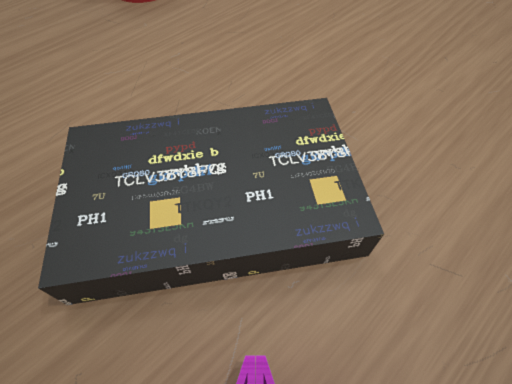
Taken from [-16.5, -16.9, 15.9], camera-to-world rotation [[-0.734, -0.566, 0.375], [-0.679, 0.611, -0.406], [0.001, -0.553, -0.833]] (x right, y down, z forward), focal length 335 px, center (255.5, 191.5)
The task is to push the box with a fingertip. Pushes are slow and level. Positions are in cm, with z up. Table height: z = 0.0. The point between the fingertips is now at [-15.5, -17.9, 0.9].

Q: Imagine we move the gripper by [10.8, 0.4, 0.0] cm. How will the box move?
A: It slides, and turns clockwise by about 25° (seen from above).

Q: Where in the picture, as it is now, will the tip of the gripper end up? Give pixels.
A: [95, 215]
